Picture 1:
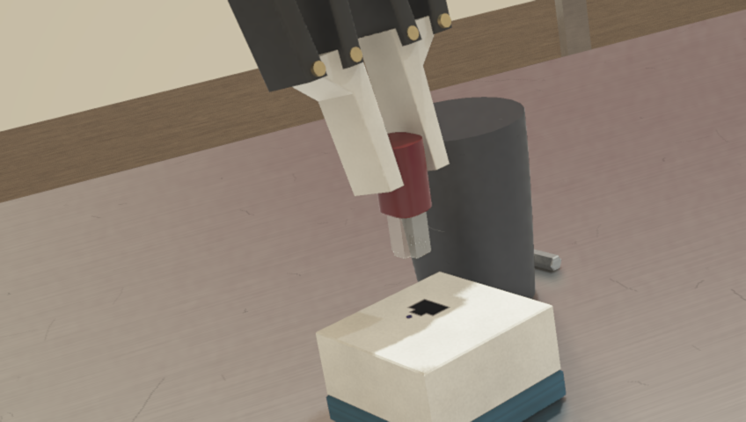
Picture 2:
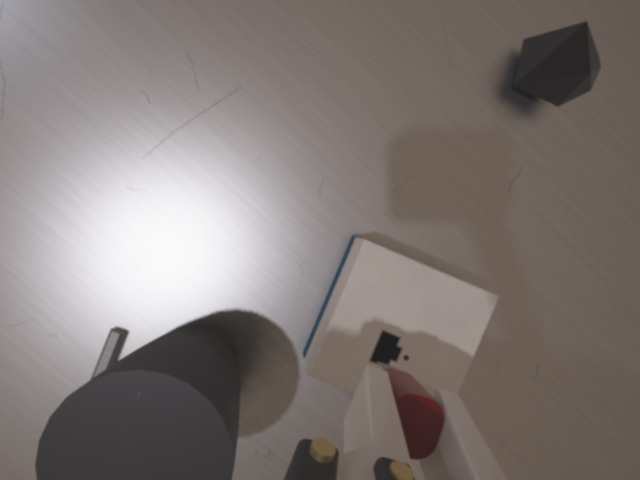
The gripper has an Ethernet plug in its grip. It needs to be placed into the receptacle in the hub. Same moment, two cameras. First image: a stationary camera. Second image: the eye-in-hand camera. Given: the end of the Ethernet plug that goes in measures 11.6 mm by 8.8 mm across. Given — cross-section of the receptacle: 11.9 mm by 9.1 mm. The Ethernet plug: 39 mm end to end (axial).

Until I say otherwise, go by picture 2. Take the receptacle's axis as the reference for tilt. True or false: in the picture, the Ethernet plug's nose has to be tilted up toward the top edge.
True

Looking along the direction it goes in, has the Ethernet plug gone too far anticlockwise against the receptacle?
Yes

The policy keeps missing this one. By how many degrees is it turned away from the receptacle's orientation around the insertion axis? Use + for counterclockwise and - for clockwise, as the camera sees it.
4°

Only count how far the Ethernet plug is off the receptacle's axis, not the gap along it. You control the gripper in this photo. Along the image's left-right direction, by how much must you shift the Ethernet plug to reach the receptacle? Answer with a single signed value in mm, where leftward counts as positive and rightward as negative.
-4.9 mm

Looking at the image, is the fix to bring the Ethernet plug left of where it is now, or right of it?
The fix is to bring it right.

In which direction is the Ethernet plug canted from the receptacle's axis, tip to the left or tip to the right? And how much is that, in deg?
1 degree left

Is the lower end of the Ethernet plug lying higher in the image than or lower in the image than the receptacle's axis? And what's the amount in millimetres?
5.7 mm lower

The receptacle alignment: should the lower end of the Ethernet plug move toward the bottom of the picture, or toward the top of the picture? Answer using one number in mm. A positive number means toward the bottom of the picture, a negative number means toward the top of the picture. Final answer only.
-5.7

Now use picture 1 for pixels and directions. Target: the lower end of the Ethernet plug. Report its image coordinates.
(411, 251)

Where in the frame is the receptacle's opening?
(428, 307)

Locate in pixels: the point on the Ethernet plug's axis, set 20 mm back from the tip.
(403, 194)

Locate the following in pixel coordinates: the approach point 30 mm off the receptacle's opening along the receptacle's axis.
(414, 222)

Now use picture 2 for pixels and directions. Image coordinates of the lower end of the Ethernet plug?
(381, 380)

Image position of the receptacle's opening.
(385, 349)

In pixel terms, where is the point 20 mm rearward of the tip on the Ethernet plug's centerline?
(395, 401)

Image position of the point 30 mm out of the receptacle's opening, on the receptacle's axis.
(405, 375)

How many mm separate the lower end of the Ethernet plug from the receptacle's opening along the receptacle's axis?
17.4 mm

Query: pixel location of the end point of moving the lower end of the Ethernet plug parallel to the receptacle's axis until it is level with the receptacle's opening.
(371, 365)

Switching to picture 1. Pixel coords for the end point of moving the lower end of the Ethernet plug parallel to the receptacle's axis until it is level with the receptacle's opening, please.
(419, 300)

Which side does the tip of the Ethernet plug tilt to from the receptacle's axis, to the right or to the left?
Left
